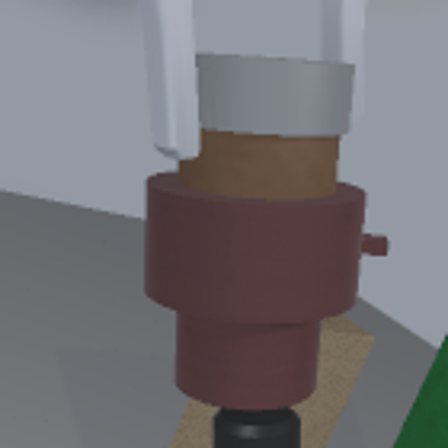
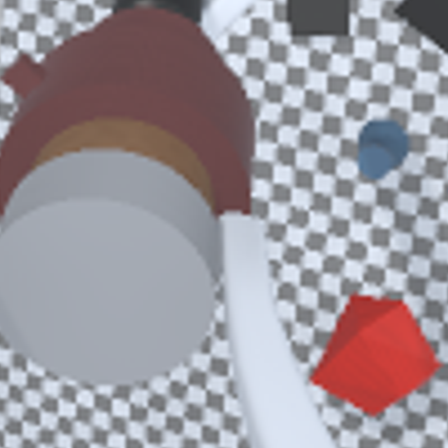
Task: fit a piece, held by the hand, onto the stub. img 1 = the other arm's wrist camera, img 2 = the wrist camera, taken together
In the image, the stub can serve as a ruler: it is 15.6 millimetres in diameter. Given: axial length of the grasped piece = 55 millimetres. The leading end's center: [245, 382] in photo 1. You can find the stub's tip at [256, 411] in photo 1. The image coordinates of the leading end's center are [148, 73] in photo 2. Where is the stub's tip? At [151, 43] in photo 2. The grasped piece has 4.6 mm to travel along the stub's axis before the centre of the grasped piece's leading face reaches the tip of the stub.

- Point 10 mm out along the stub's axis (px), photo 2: [145, 76]
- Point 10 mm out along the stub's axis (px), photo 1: [257, 357]
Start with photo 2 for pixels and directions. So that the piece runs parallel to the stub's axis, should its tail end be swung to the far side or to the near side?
Far side
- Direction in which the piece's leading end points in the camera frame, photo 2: [0.09, -0.41, 0.91]
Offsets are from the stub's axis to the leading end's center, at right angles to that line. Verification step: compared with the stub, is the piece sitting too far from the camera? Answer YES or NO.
YES
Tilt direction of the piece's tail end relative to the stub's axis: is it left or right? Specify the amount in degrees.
Left, 1.2°
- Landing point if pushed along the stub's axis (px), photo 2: [151, 58]
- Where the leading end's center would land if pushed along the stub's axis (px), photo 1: [245, 406]
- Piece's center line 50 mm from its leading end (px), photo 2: [104, 269]
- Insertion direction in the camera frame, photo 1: [-0.02, 0.97, 0.24]
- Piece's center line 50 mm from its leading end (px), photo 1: [262, 91]
